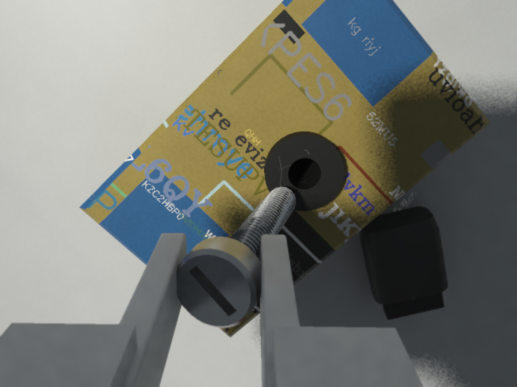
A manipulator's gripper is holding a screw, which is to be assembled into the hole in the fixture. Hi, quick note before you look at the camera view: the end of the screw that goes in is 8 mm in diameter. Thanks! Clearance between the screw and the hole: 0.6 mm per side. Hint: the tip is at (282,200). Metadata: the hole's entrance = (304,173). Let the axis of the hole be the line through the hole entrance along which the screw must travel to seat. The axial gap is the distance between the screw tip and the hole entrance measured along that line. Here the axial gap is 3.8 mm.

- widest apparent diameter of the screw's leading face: 28 px
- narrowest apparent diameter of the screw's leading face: 26 px
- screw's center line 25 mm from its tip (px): (256,233)
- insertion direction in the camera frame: [-0.01, -0.32, 0.95]
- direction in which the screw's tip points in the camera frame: [0.28, -0.29, 0.92]
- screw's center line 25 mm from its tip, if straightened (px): (288,238)
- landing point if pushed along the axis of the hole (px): (281,195)
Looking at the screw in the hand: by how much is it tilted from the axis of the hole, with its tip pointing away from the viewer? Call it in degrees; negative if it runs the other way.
6
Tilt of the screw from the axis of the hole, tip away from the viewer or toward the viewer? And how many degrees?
6 degrees away
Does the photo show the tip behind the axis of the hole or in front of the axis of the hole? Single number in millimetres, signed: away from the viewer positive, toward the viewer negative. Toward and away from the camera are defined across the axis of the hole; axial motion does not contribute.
4.6
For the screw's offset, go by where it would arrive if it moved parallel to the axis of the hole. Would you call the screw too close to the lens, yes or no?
No
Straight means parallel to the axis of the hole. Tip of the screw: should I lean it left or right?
Left.
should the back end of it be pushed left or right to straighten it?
right
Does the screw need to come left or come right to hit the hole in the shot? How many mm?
Right, 7.6 mm
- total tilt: 17 degrees
